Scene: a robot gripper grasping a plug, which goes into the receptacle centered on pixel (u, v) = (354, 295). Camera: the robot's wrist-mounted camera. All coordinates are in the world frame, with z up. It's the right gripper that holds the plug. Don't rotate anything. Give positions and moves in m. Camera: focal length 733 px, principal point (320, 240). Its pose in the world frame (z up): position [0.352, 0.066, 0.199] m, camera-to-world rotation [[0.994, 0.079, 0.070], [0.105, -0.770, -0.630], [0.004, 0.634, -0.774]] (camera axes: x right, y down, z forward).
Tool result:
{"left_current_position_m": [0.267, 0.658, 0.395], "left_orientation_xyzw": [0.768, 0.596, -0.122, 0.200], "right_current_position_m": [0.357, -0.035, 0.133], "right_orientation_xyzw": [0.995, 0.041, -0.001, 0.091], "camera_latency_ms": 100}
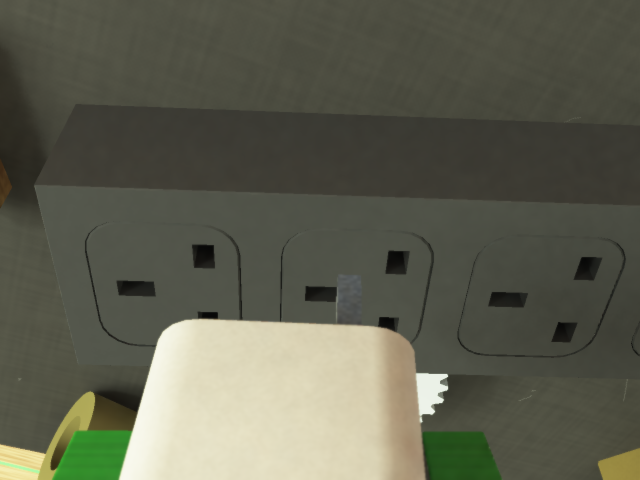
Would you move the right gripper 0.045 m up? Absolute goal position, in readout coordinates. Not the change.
[0.357, -0.035, 0.178]

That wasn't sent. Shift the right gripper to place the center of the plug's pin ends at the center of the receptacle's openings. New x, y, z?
[0.373, -0.060, 0.097]
